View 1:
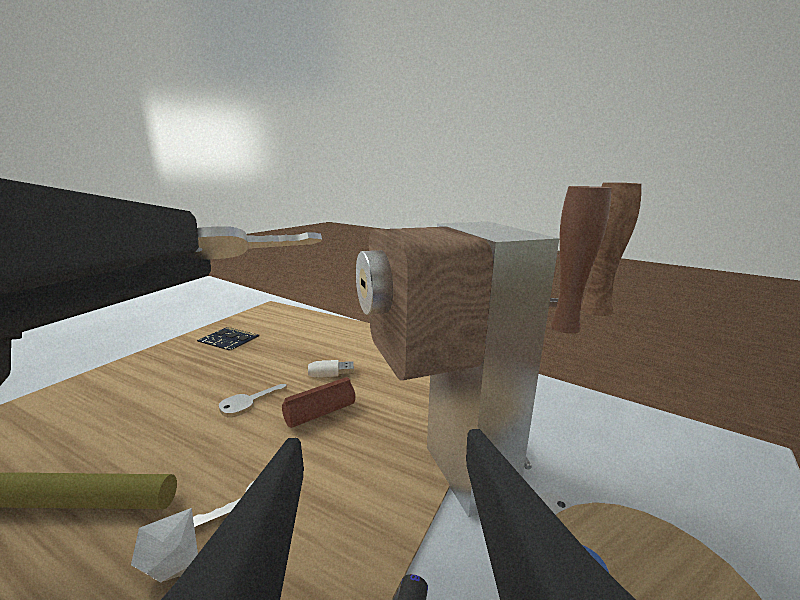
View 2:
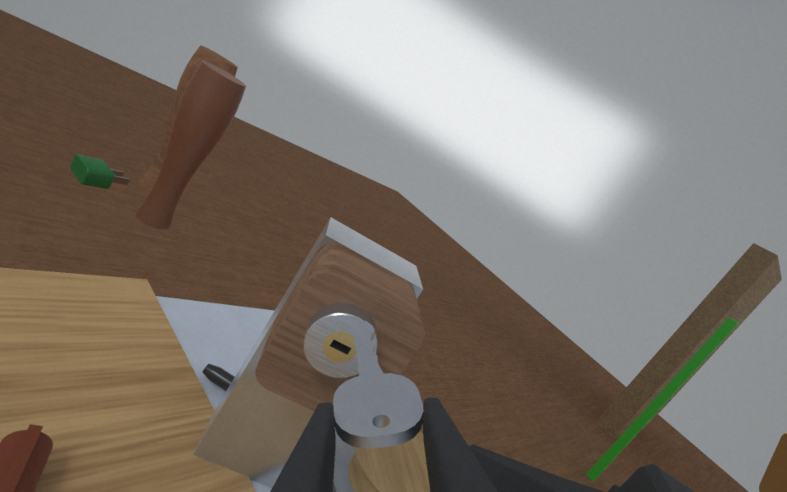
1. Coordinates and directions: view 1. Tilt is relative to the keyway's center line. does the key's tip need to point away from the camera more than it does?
no
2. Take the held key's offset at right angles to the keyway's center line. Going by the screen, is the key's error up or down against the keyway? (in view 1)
The error is up on the screen.
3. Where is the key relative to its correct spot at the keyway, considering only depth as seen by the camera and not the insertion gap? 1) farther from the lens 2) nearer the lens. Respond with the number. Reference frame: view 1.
2
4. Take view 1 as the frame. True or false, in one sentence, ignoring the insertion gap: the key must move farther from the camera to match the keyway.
True, it must move farther from the camera.
